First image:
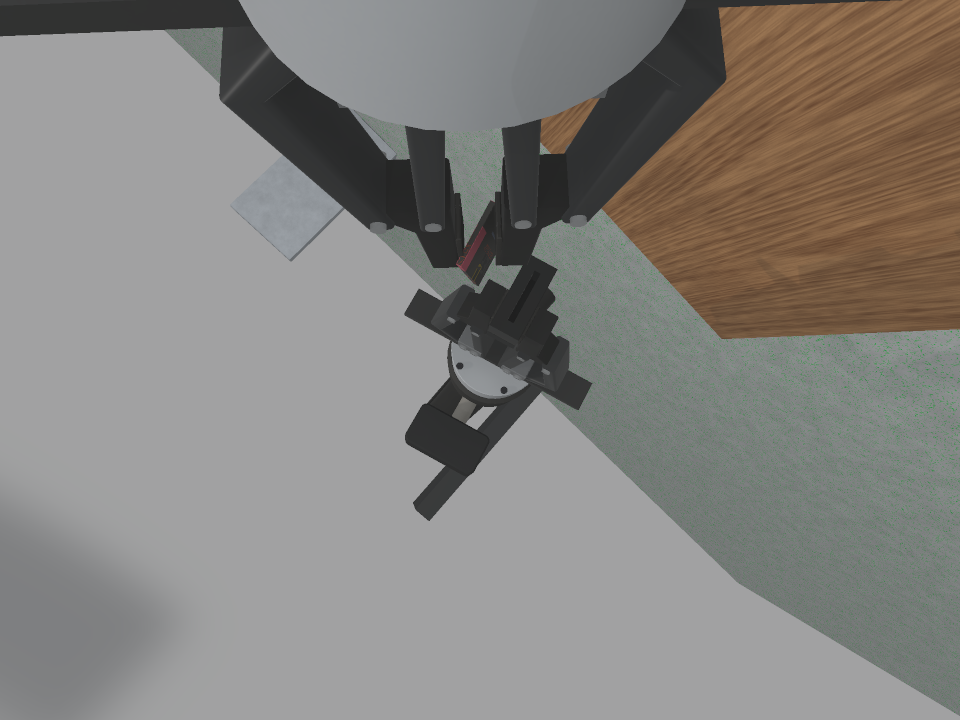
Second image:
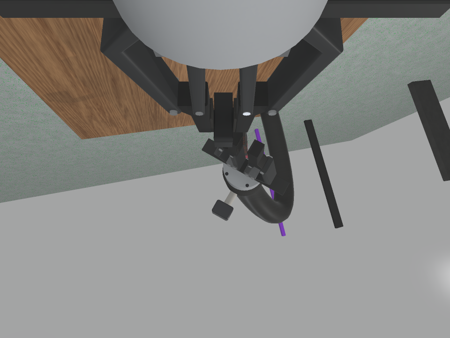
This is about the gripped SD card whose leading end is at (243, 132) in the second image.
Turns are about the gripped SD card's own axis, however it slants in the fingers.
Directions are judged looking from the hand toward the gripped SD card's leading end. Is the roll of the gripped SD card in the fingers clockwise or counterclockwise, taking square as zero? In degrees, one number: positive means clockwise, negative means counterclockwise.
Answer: +31
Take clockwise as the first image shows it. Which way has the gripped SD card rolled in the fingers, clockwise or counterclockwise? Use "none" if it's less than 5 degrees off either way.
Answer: clockwise
